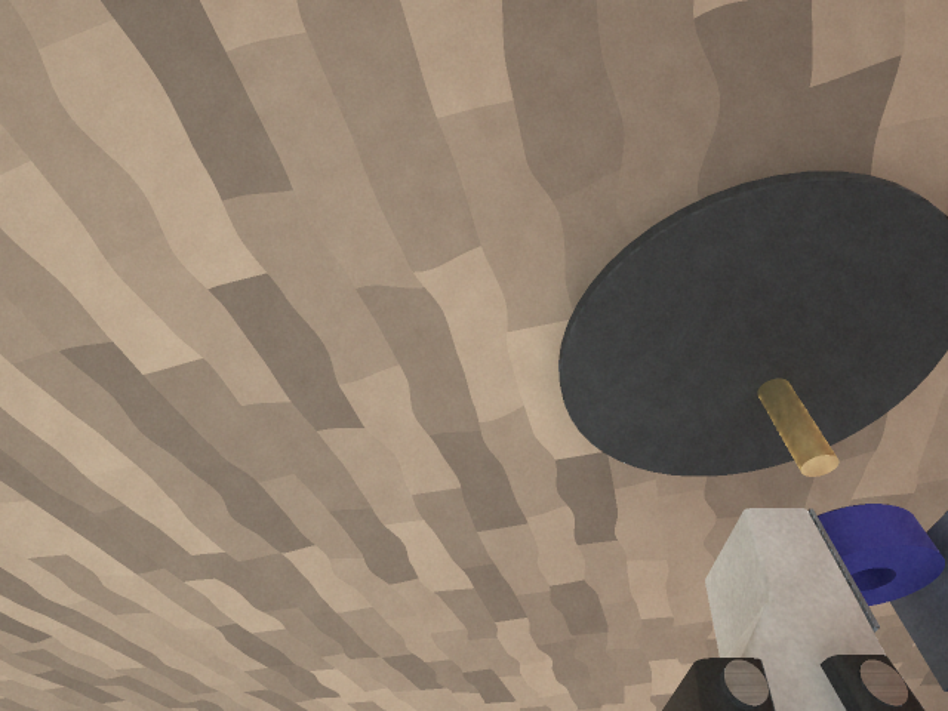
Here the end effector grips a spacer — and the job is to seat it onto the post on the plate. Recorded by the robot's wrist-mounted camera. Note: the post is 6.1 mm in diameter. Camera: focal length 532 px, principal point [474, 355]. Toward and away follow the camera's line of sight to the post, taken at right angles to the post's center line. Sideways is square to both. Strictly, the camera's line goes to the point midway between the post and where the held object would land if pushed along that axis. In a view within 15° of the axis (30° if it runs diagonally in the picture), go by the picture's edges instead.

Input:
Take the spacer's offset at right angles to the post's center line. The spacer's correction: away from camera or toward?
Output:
Toward the camera.

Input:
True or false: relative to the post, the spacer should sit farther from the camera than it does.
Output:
False

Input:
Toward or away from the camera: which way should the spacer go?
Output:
Toward the camera

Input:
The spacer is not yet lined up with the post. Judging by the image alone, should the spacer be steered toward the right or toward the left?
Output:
Toward the right

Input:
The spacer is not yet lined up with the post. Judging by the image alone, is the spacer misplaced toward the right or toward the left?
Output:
Toward the left
